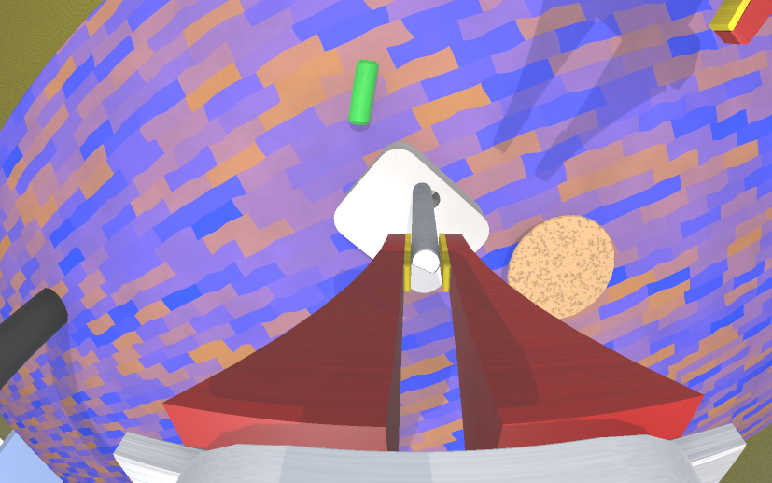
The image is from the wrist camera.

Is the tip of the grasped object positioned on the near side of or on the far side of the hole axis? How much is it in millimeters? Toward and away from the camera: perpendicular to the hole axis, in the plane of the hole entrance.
5.5 mm to the near side
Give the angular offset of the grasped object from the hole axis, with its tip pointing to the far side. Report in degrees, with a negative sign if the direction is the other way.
-1
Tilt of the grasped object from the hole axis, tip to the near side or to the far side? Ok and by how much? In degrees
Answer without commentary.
1° to the near side
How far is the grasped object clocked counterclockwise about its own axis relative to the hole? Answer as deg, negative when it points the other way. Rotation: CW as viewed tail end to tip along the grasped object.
16
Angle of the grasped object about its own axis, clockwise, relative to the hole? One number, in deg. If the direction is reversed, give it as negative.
-16
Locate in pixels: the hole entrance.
[430, 199]
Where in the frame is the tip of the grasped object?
[422, 191]
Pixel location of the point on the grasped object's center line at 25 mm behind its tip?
[422, 206]
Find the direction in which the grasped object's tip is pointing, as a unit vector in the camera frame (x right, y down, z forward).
[0.00, -0.42, 0.91]
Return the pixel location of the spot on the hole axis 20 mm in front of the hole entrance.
[431, 211]
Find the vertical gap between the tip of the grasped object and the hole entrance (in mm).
2.0
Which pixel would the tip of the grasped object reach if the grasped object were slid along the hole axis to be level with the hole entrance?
[422, 190]
